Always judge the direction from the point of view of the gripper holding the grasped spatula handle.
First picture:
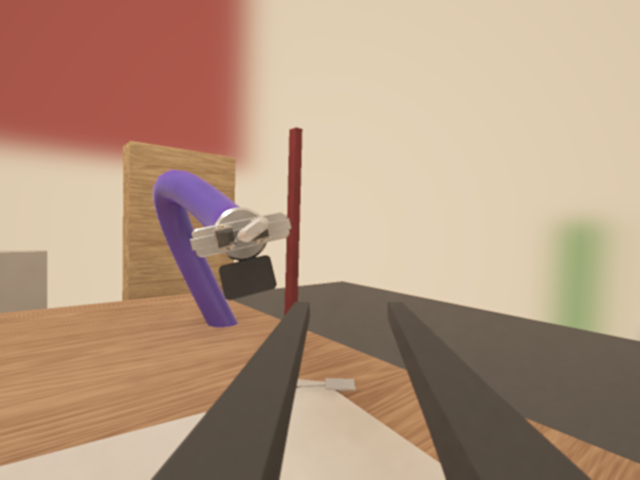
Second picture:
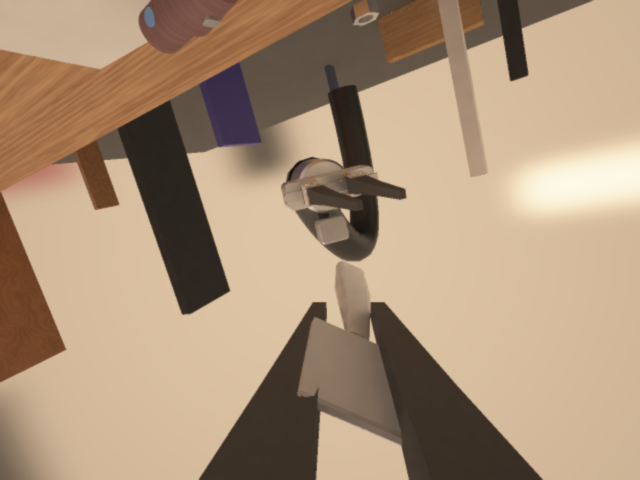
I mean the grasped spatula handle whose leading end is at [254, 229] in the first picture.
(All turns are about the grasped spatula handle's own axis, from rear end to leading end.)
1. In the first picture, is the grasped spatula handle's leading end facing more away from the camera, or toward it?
toward
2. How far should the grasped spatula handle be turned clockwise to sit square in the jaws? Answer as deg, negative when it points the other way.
-24
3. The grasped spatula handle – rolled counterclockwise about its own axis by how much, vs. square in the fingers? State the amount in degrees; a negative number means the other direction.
-24
